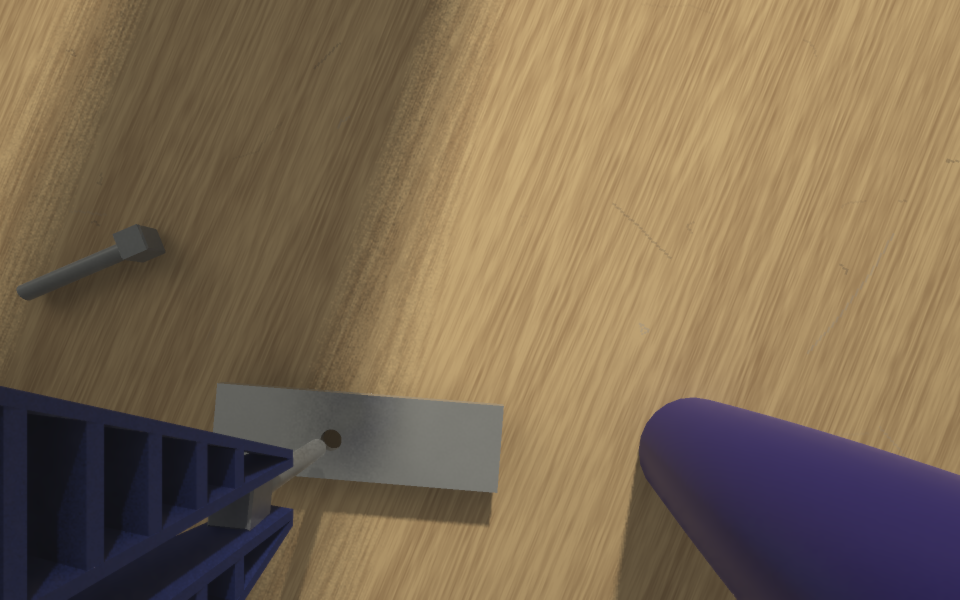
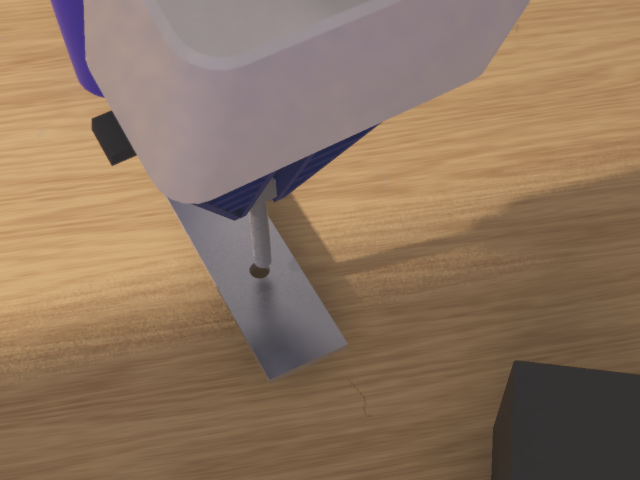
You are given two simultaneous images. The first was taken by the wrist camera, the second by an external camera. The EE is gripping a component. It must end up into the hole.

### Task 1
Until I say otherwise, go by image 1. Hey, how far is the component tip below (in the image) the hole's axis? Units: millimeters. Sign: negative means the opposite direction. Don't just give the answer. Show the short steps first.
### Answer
Tip at [317, 448], hole at [331, 440]
Gap along the axis ≈ 6.6 mm
Pushed straight in, it lands at [325, 441]
Its miss has a component of 1.7 px down in the image
Scale that way ≈ 3.34 px/mm
Offset = 1.7 / 3.34 = 0.5 mm
Answer: 0.5

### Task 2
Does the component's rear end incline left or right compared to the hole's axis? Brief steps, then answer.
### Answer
Tip at [317, 448]
30 mm back along its center line: [265, 482]
If it were straight, that would be at [269, 487]
The difference has a component of 3.6 px left
At about 4.44 px/mm, that's 3.6 / 4.44 = 0.8 mm
Its rear end leans asin(0.8 / 30) = 2° that way, so its tip points right
Answer: left

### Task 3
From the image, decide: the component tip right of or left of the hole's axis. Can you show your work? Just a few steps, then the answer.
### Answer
Tip at [317, 448], hole at [331, 440]
Gap along the axis ≈ 6.6 mm
Pushed straight in, it lands at [325, 441]
Its miss has a component of 5.8 px left
Scale that way ≈ 3.31 px/mm
Offset = 5.8 / 3.31 = 1.8 mm
Answer: left

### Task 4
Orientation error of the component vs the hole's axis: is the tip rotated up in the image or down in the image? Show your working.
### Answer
Tip at [317, 448]
30 mm back along its center line: [265, 482]
If it were straight, that would be at [269, 487]
The difference has a component of 4.4 px up in the image
At about 4.51 px/mm, that's 4.4 / 4.51 = 1.0 mm
Its rear end leans asin(1.0 / 30) = 2° that way, so its tip points down in the image
Answer: down

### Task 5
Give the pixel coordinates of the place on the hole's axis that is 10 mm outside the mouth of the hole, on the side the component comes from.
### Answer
[319, 449]

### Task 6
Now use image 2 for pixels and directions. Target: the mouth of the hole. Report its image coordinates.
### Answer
[259, 270]

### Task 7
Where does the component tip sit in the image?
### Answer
[263, 261]

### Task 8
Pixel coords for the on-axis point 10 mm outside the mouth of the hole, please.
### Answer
[258, 251]

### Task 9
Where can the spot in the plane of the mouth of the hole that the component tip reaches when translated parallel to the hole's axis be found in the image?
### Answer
[264, 273]

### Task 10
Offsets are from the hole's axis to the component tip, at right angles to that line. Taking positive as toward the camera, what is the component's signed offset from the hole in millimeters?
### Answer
+1.3 mm

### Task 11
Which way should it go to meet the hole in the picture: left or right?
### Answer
Left

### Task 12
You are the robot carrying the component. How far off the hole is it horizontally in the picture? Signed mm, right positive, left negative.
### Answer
+1.2 mm

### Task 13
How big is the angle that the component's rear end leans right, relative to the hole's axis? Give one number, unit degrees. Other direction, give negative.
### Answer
-1
